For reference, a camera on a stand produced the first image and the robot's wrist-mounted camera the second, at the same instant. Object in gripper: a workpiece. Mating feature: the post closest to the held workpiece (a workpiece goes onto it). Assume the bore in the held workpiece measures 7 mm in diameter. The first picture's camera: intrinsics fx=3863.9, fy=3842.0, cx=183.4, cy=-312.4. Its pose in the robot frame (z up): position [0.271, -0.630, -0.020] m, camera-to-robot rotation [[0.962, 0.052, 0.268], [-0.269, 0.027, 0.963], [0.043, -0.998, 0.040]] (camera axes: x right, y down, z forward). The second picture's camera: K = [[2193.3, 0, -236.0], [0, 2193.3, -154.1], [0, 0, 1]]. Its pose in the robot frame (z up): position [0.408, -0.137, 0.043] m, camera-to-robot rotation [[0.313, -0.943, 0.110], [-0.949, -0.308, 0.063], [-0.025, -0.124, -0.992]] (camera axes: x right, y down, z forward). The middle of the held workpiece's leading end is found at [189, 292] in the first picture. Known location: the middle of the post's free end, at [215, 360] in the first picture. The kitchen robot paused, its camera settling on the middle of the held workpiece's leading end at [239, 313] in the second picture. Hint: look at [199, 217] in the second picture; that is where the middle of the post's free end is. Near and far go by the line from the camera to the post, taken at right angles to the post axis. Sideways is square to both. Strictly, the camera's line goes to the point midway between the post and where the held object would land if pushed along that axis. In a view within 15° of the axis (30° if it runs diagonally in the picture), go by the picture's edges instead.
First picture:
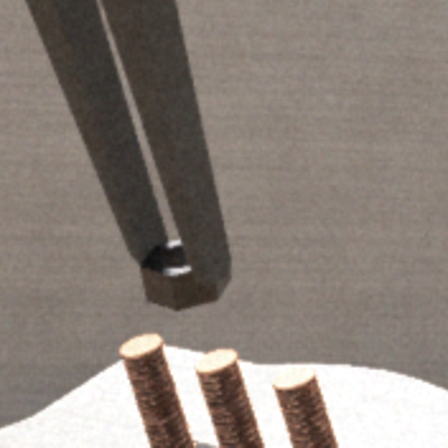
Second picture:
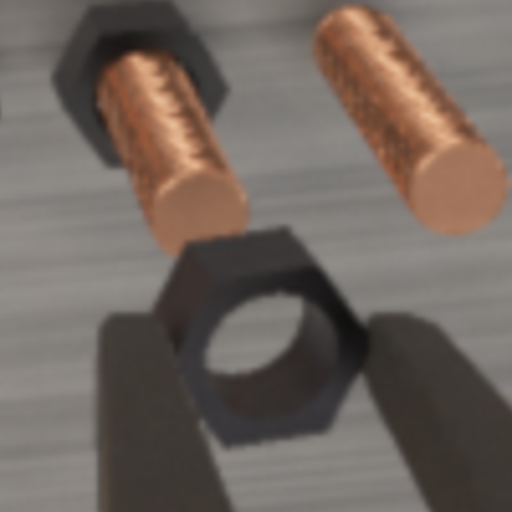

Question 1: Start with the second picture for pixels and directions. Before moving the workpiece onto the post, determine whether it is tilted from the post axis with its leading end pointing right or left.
Left
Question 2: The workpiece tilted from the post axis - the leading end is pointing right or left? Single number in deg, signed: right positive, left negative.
-7
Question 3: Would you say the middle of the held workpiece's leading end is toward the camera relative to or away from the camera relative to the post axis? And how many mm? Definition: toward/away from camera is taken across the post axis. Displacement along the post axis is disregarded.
Away, 0.6 mm
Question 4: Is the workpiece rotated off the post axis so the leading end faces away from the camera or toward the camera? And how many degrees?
0°
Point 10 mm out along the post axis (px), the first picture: [192, 289]
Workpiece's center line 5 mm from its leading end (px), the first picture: [182, 256]
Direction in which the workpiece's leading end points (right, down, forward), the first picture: [0.18, 0.94, 0.29]
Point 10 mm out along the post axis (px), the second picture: [238, 303]
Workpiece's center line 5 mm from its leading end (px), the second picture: [271, 357]
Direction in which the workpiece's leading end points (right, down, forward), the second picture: [-0.12, -0.25, 0.96]
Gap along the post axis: 10.0 mm
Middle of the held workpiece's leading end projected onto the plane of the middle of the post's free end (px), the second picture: [200, 226]
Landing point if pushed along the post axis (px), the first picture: [211, 362]
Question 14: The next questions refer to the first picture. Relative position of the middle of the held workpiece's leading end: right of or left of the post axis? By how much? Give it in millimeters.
Left, 0.5 mm
